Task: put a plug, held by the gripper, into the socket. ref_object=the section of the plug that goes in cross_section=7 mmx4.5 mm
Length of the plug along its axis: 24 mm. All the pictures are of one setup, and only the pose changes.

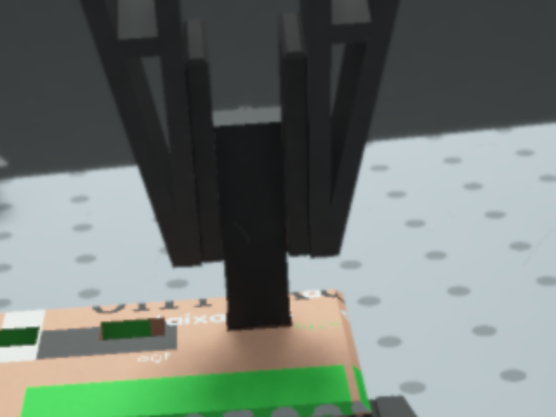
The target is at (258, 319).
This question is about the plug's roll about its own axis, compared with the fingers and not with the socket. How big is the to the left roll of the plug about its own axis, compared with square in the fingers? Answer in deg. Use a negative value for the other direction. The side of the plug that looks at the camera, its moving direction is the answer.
0.0
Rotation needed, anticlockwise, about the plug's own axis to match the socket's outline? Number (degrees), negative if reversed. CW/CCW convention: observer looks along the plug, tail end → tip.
0.0
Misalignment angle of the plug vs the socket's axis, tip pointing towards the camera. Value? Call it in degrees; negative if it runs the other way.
0.0

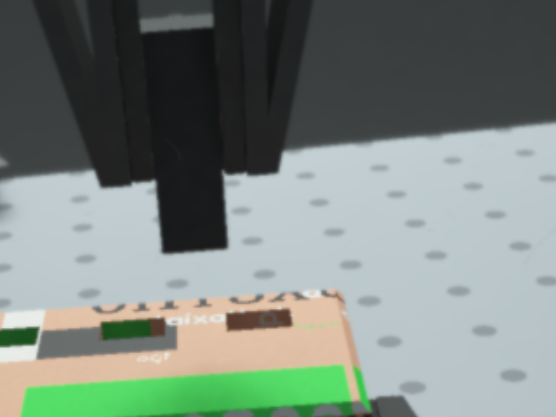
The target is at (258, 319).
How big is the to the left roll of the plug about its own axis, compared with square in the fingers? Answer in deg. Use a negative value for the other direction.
0.0
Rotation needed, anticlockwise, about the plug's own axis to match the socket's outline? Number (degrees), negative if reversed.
-2.1
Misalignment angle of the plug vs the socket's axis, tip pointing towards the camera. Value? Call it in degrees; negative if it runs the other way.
0.0

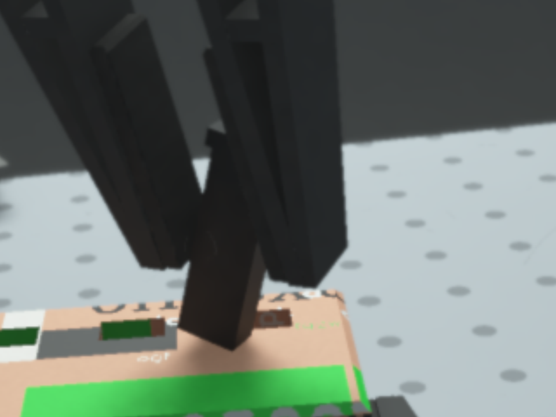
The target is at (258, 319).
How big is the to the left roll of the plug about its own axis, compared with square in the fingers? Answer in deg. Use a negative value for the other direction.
-6.8
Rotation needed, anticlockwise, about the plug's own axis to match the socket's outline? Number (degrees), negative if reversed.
28.6
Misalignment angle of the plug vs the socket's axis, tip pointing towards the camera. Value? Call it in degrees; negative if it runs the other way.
-3.8

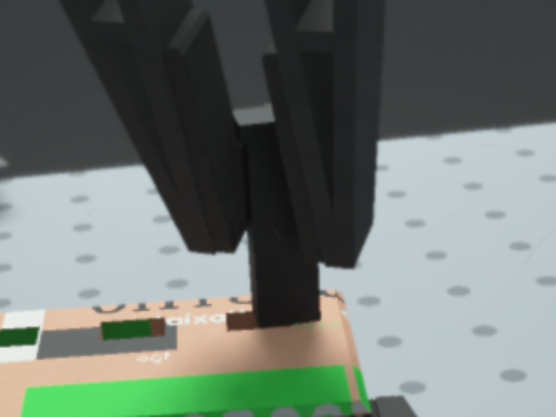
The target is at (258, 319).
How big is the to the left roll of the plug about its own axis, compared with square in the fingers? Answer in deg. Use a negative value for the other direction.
-31.8
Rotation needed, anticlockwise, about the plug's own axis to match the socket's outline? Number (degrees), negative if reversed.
-7.1
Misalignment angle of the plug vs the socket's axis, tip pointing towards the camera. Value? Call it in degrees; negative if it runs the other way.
-0.6

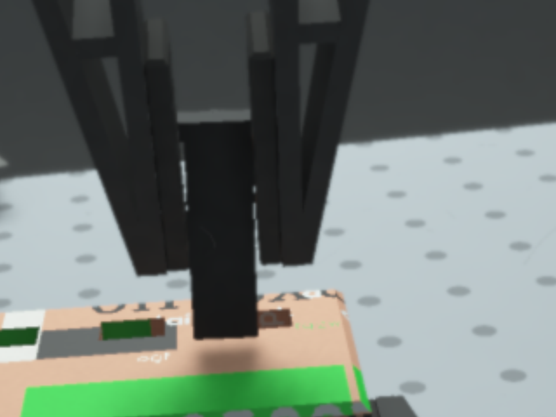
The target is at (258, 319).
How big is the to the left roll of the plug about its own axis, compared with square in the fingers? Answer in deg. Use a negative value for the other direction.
-0.1
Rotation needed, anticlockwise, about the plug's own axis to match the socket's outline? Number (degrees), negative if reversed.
0.3
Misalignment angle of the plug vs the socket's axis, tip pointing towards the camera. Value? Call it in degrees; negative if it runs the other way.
5.4

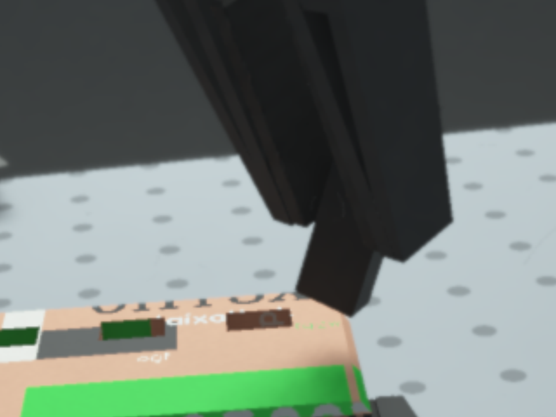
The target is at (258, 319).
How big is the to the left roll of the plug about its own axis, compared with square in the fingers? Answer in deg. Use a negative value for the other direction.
-25.5
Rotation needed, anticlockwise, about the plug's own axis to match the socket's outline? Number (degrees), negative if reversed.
29.9
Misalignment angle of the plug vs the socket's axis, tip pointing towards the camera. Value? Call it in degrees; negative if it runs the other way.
-4.0

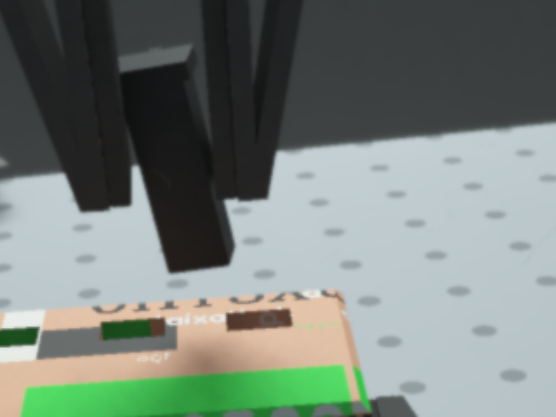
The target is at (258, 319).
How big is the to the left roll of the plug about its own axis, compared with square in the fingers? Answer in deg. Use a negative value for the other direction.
10.3
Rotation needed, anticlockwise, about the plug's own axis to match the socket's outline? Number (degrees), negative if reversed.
10.5
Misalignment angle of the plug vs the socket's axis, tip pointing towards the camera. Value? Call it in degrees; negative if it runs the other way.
-2.6

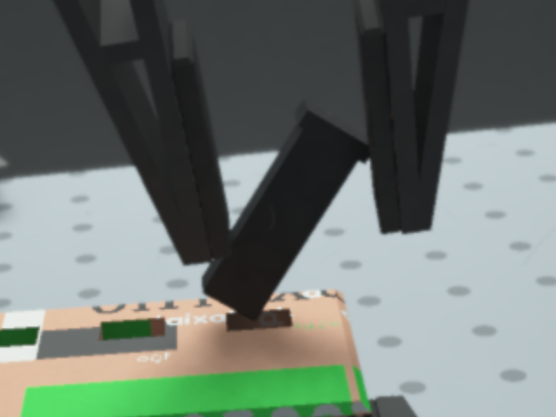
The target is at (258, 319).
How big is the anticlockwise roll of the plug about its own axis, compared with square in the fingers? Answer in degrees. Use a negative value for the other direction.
3.6
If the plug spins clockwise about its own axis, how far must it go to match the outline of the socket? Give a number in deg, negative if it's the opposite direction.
-0.3
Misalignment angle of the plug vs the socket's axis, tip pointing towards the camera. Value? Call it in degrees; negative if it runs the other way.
3.9
